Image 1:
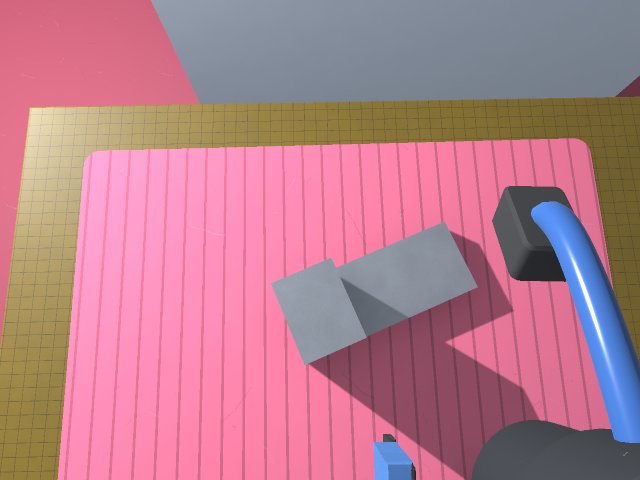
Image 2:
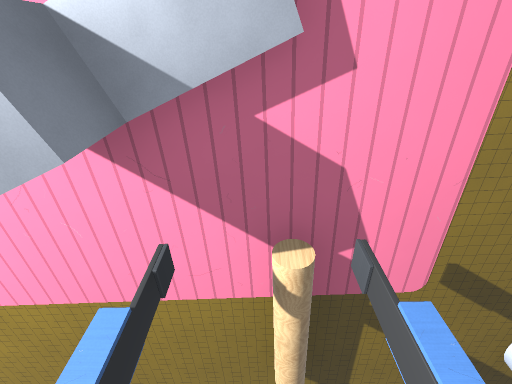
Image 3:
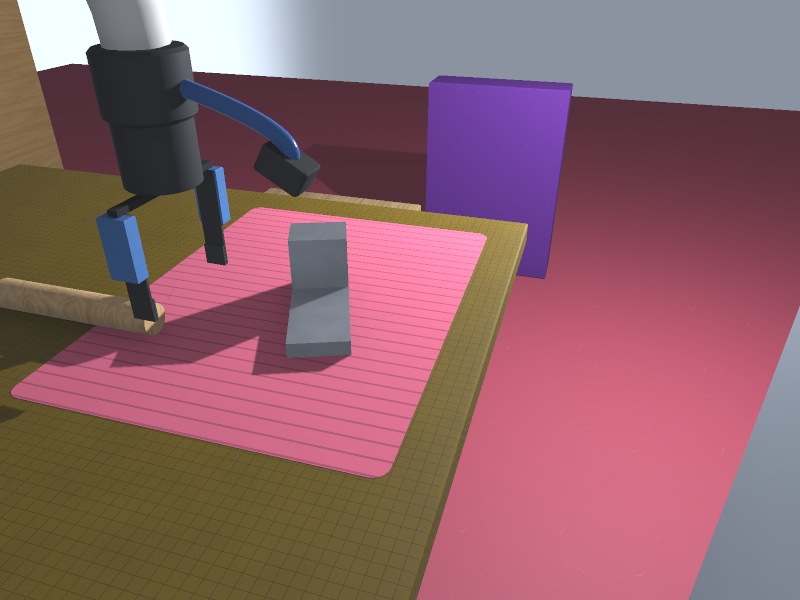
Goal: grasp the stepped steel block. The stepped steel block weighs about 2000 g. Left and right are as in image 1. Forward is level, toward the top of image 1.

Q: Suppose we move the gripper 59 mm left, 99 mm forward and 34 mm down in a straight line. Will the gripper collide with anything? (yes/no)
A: yes
